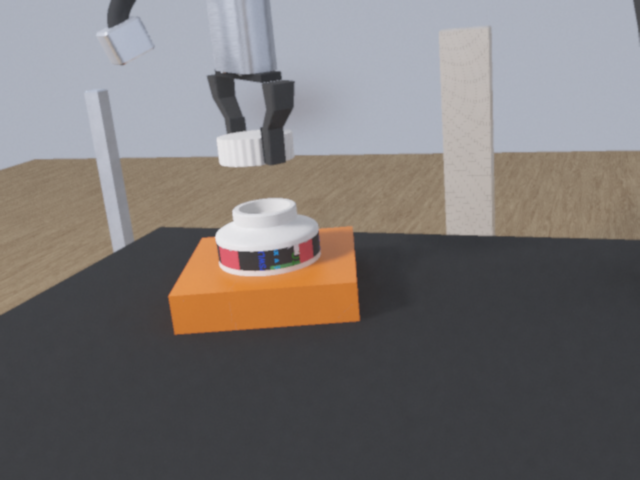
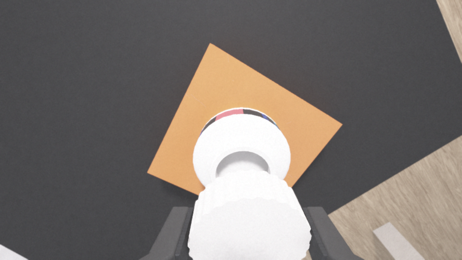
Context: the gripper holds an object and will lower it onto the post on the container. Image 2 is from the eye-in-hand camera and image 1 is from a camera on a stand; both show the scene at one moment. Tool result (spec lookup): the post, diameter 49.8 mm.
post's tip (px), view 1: (264, 206)
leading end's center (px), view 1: (257, 159)
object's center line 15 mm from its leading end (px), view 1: (255, 140)
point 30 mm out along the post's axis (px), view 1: (259, 169)
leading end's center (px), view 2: (246, 212)
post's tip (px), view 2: (242, 175)
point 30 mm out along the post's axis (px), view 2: (245, 204)
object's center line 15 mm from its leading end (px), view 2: (249, 237)
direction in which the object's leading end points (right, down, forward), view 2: [-0.05, -0.38, 0.92]
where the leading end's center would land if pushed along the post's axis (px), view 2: (243, 174)
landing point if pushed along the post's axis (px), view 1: (262, 206)
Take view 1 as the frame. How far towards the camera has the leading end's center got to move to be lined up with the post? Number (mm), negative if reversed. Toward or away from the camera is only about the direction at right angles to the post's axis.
-0.4
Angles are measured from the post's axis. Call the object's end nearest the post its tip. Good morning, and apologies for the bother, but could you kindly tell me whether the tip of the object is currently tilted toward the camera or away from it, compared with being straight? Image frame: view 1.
Toward
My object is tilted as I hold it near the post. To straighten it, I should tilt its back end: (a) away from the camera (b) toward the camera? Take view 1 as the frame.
b
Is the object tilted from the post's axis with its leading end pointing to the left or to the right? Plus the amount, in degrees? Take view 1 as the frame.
left, 0.6 degrees
